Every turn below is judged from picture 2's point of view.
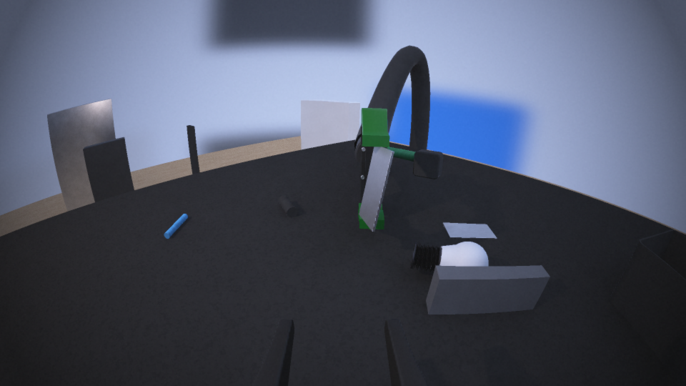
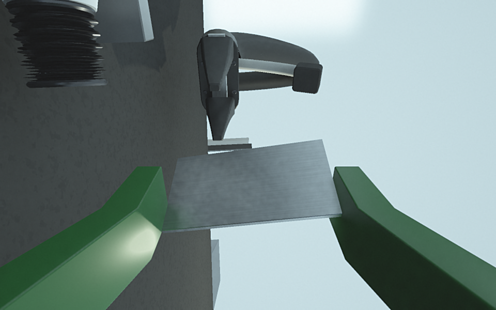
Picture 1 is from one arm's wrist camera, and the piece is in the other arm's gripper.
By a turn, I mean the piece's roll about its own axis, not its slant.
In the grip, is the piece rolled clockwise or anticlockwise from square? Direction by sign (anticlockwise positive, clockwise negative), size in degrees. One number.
11
